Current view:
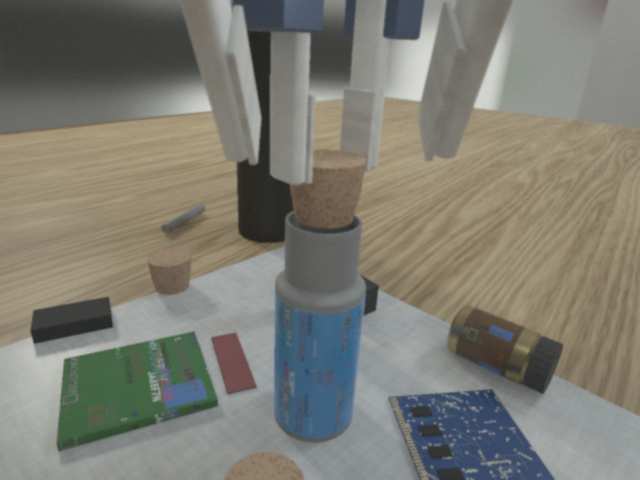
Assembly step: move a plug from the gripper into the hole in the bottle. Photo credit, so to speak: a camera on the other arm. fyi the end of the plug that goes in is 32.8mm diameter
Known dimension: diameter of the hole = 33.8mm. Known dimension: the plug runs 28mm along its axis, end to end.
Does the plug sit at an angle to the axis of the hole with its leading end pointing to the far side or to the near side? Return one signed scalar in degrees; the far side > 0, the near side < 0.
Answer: 0
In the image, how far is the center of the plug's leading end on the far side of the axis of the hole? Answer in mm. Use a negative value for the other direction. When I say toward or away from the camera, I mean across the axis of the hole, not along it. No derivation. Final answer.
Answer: -0.1
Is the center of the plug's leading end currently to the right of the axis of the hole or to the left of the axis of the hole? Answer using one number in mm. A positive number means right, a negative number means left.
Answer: 0.0
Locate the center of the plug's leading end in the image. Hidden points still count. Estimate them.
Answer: [324, 217]
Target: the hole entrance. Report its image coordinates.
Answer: [324, 219]
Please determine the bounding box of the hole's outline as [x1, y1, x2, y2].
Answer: [288, 207, 359, 233]
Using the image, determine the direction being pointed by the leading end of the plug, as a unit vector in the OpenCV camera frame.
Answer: [-0.05, 0.91, 0.41]
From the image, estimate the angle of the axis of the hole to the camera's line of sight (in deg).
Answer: 69°
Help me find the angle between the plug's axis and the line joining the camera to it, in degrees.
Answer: 69°
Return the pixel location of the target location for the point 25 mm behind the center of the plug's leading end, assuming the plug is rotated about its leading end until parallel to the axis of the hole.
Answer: [327, 165]
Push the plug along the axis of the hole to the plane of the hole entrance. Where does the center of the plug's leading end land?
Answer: [324, 220]
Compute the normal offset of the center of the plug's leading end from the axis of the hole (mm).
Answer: 0.1 mm
